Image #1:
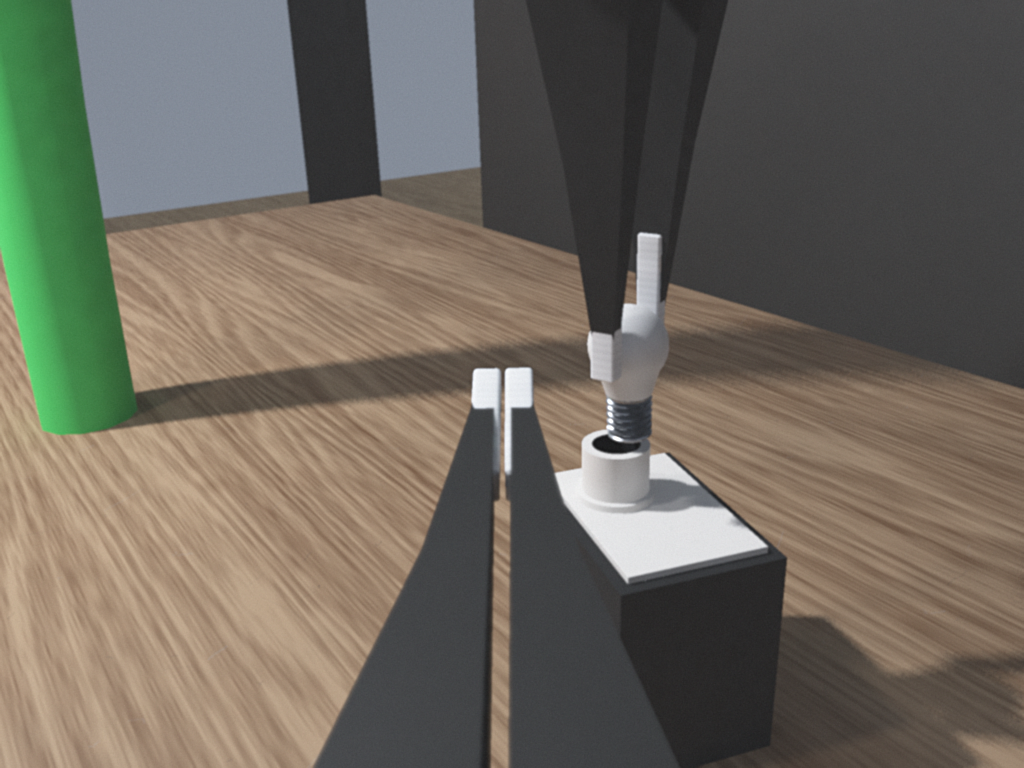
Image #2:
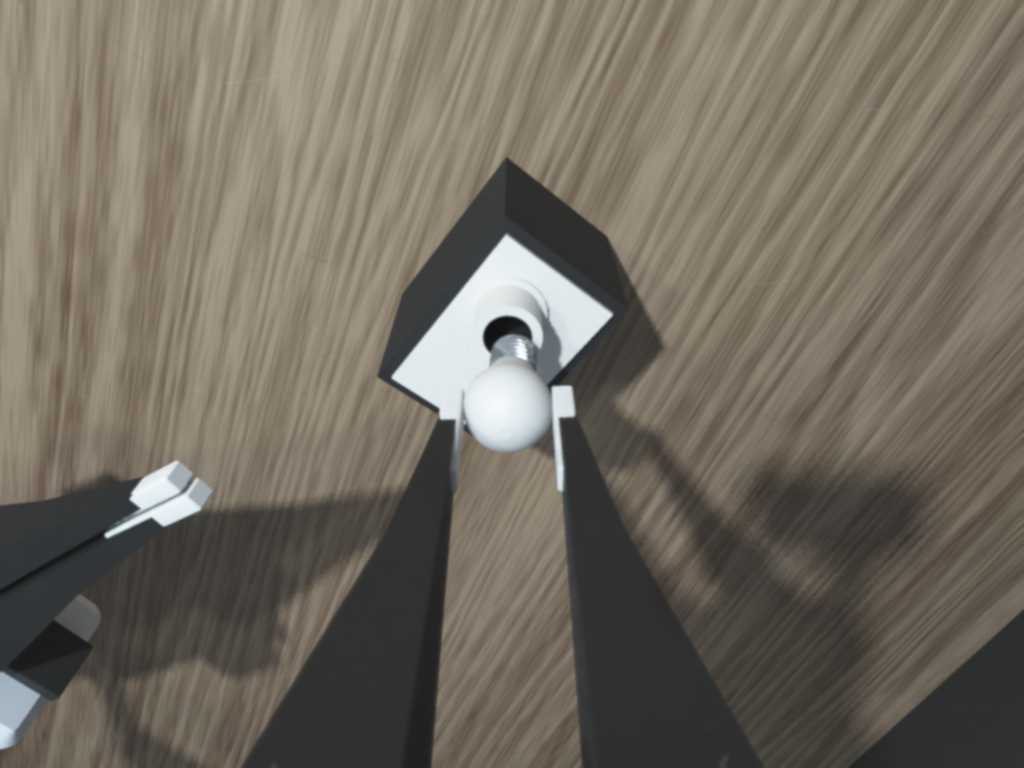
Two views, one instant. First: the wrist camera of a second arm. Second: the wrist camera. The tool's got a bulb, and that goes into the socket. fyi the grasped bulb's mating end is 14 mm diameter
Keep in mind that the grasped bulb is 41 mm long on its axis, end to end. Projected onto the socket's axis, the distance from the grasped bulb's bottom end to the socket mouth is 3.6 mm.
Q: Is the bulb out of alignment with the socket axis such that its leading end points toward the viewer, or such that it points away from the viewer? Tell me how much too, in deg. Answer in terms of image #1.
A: away, 3 degrees

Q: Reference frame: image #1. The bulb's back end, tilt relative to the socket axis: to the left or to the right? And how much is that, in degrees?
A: left, 2 degrees

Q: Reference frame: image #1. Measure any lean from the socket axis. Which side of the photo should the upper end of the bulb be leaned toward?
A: The right.

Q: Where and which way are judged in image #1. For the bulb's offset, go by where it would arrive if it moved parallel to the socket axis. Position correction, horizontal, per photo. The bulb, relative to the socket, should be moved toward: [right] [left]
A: Left

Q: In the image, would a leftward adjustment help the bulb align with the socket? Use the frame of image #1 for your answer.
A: Yes

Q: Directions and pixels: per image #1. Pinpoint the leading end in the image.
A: x=629, y=433

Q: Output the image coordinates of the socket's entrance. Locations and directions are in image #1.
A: x=616, y=443

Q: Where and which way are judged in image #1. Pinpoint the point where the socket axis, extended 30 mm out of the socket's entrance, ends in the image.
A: x=617, y=351

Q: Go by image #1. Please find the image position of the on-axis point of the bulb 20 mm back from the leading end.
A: x=628, y=373

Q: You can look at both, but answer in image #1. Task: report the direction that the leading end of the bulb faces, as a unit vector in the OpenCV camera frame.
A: [0.06, 0.91, 0.41]

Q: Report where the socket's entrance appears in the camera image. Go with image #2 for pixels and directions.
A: x=507, y=337

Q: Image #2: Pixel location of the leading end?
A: x=514, y=354

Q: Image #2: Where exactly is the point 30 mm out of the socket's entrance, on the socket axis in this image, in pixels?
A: x=506, y=391

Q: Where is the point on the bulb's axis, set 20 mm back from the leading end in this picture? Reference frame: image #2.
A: x=510, y=389

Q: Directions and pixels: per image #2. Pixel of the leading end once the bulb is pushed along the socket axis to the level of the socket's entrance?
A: x=514, y=348

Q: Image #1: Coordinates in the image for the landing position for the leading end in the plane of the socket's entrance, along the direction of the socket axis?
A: x=629, y=443

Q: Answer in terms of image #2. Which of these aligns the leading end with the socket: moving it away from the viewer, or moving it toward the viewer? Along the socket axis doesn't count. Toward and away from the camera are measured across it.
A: toward

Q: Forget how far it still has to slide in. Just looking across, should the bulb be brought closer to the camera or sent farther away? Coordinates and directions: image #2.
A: closer
